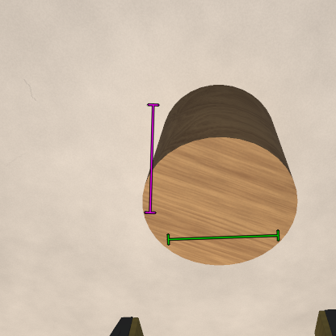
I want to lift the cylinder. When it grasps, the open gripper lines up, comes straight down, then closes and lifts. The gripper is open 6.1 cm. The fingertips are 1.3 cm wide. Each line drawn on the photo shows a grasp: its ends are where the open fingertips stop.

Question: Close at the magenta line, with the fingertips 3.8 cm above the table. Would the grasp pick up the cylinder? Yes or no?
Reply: No
